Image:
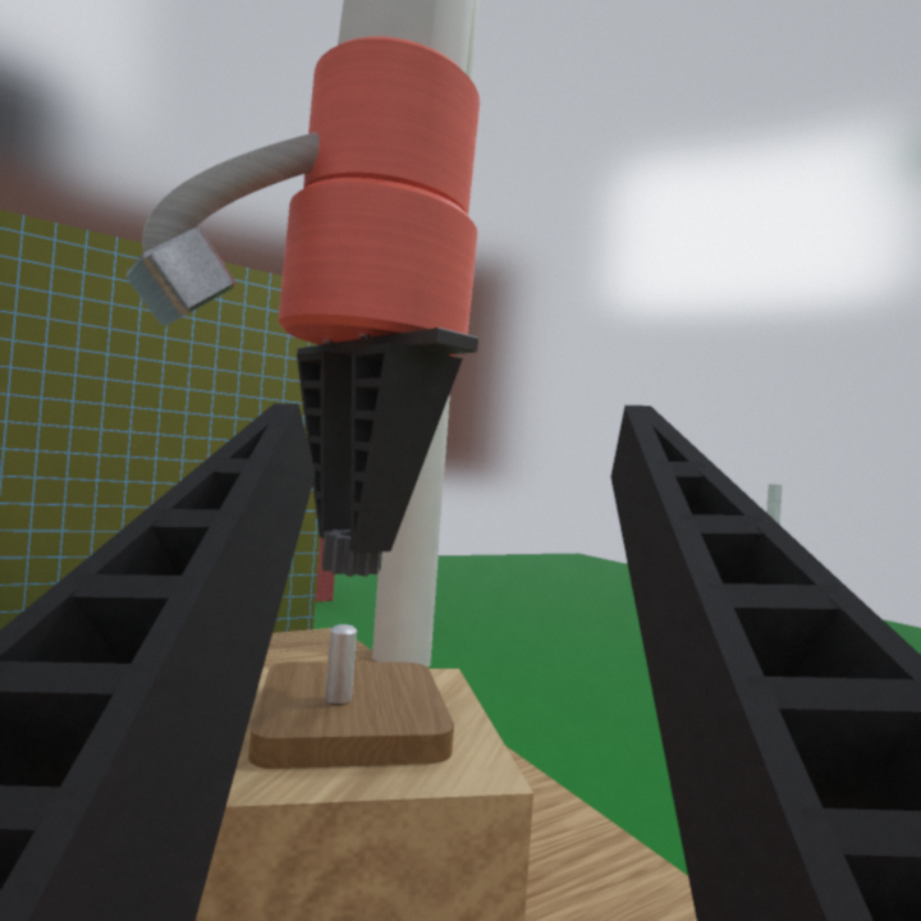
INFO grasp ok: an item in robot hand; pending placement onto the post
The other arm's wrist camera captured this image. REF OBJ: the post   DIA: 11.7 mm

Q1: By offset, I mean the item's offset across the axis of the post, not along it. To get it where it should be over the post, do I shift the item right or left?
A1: left
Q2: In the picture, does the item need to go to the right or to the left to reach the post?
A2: It needs to go to the left.
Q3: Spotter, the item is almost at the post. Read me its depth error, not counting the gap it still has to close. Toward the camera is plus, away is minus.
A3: -8 mm
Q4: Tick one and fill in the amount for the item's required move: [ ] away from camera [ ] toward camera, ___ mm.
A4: Toward camera, 8 mm
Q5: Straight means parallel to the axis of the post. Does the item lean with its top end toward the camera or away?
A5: toward
